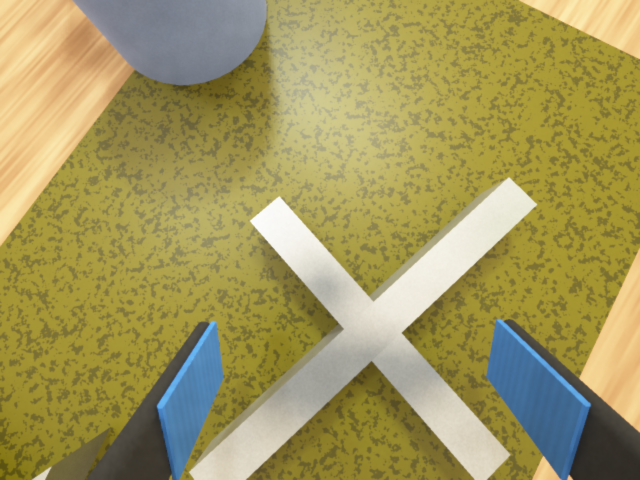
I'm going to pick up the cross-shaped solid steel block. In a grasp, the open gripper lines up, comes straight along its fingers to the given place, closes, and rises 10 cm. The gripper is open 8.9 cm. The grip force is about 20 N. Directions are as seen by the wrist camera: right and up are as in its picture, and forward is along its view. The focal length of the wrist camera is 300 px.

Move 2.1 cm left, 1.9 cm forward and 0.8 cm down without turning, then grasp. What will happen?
A finger hits the cross-shaped solid steel block on the way in.

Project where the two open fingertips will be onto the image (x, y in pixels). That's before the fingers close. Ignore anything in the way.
[184, 351] and [410, 349]

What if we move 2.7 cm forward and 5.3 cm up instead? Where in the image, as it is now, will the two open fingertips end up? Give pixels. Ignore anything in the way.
[241, 201] and [454, 199]

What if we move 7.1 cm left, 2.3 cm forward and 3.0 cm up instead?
[65, 255] and [283, 253]

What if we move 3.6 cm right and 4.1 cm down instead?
[329, 473] and [600, 473]

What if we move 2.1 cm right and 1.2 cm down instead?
[284, 386] and [555, 385]

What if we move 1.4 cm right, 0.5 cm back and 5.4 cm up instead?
[260, 186] and [543, 182]

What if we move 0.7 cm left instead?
[200, 350] and [470, 348]
